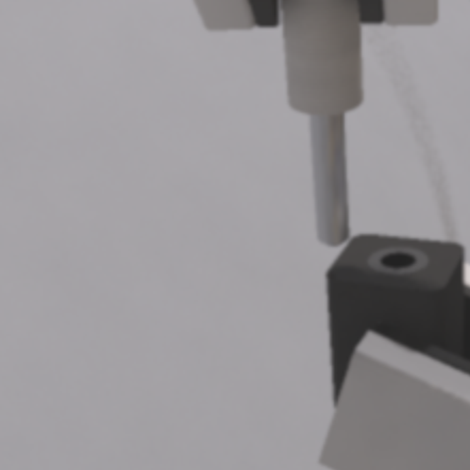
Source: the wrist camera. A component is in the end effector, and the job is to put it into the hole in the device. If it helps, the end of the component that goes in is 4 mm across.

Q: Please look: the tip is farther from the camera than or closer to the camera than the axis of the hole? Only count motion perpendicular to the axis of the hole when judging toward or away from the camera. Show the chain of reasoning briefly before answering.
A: Tip at [333, 240], hole at [398, 260]
Gap along the axis ≈ 3.9 mm
Pushed straight in, it lands at [335, 269]
Its miss has a component of 6.4 px closer to the camera
Scale that way ≈ 3.61 px/mm
Offset = 6.4 / 3.61 = 1.8 mm
Answer: Closer

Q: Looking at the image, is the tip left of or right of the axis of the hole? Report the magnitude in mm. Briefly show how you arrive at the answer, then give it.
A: Tip at [333, 240], hole at [398, 260]
Gap along the axis ≈ 3.9 mm
Pushed straight in, it lands at [335, 269]
Its miss has a component of 63.5 px left
Scale that way ≈ 8.07 px/mm
Offset = 63.5 / 8.07 = 7.9 mm
Answer: Left, 7.9 mm

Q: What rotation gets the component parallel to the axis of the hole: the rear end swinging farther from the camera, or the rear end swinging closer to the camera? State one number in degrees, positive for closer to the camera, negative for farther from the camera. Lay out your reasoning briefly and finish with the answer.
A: If it were straight, the component would be seen about 65° from end-on
It's seen about 61° from end-on
Its rear end leans 65 - 61 = 4° closer to the camera, so its tip points farther from the camera
Answer: -4

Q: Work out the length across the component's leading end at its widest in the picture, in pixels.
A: 23 px

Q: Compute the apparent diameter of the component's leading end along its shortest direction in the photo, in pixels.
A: 11 px

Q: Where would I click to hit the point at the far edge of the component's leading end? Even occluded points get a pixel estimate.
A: [333, 235]

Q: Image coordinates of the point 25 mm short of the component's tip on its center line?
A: [322, 38]

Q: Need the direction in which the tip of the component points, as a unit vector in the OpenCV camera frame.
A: [0.03, 0.81, 0.58]

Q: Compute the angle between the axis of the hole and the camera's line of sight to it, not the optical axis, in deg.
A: 64°

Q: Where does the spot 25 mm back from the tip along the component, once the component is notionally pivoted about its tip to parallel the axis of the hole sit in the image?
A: [322, 33]
